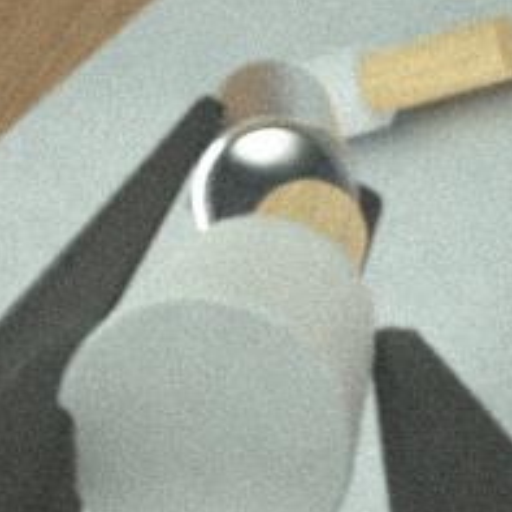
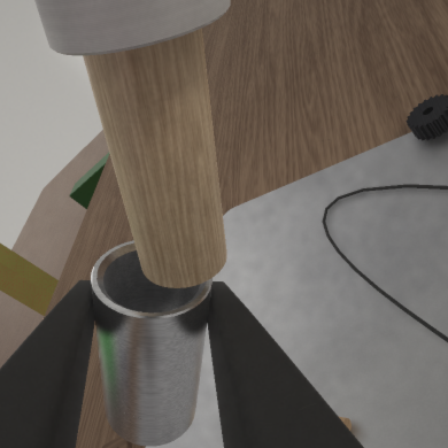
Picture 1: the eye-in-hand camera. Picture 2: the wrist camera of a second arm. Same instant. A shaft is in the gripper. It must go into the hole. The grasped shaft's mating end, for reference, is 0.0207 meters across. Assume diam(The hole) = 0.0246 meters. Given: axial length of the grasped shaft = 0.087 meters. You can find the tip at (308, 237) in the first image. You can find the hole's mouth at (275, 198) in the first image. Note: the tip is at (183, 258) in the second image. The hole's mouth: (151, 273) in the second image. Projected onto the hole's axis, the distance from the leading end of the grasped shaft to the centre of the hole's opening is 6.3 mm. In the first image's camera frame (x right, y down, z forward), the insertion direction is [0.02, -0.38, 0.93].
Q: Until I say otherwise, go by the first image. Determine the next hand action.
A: Swing the shaft's tail end 9° right and 7° away from the camera, pivoting on its tip. Move the shaft 5 mm left and 6 mm toward the camera. Then guide it straight in.
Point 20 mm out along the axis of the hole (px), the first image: (278, 235)
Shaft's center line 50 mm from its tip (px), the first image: (262, 325)
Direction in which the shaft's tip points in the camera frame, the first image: [0.20, -0.28, 0.94]
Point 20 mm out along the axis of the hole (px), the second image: (152, 205)
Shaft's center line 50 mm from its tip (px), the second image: (139, 30)
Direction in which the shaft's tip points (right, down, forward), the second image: [0.19, 0.74, 0.64]
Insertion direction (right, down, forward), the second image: [-0.01, 0.76, 0.65]
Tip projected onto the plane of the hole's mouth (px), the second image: (182, 278)
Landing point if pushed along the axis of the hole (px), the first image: (306, 225)
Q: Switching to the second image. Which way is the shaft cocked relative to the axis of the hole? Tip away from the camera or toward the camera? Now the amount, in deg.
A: Away, 1°
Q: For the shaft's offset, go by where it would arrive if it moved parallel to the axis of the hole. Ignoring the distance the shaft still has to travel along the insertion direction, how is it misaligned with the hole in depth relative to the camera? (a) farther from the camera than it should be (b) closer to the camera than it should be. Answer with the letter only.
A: b
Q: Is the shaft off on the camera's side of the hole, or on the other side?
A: the camera's side
